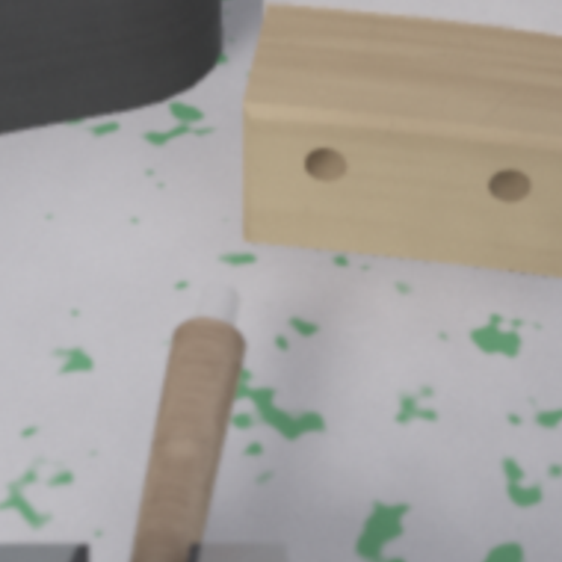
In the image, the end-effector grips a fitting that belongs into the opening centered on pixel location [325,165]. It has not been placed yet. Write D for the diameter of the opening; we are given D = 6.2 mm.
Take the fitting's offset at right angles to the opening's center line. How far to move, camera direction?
2.1 mm away from the camera.
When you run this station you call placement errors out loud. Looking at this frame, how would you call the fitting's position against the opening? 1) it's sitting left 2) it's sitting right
1
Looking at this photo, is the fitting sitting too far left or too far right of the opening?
It's sitting too far left.
